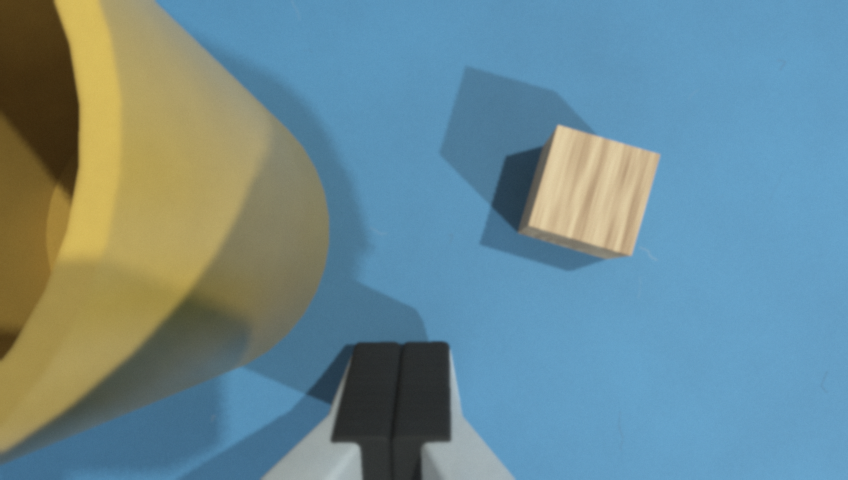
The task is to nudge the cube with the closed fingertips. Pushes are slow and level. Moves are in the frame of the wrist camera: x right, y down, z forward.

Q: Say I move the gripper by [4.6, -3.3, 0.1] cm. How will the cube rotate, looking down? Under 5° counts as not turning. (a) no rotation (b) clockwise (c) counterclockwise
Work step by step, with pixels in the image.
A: The push goes from [403, 381] to [609, 232].
In the image, it goes mostly right.
The center of mass is at [583, 196]. Projected to the push's height, it's at [578, 199].
The push's line passes below the center of mass.
Pushing right, below the center of mass, turns it counterclockwise.
Answer: c
